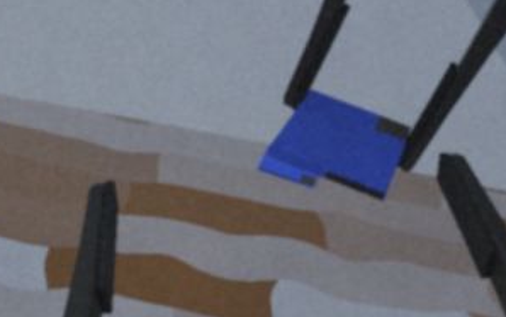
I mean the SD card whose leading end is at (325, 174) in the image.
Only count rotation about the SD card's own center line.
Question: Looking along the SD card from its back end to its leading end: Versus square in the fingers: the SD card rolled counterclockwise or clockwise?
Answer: clockwise

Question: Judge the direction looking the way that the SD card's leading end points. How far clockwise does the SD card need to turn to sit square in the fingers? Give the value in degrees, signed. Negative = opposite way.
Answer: -9

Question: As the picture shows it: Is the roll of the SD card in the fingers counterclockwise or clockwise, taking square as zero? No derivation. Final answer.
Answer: counterclockwise
